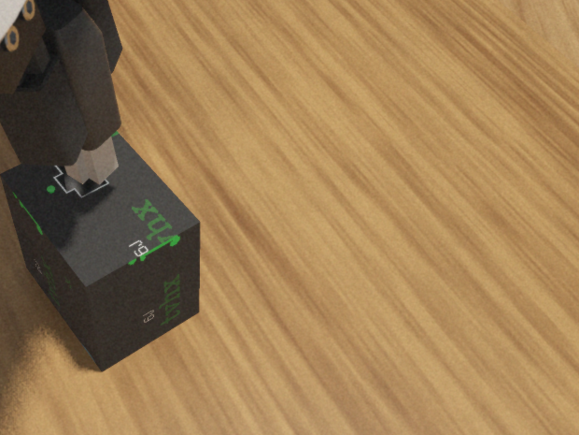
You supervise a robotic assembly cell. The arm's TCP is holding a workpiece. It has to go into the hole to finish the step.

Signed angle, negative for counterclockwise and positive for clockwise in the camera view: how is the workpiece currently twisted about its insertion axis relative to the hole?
-15°

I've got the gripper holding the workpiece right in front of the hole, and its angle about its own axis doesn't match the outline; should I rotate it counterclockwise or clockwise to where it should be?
Rotate it 15° clockwise.

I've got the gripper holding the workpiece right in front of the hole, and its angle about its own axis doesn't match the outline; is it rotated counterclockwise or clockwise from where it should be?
It's rotated 15° counterclockwise from where it should be.

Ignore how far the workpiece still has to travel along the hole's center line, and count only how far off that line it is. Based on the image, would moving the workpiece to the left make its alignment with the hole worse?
No

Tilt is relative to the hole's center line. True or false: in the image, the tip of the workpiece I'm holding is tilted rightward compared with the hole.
True

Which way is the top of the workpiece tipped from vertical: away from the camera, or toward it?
toward

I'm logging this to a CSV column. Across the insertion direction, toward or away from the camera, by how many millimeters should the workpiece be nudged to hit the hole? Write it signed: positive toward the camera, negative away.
-4.6
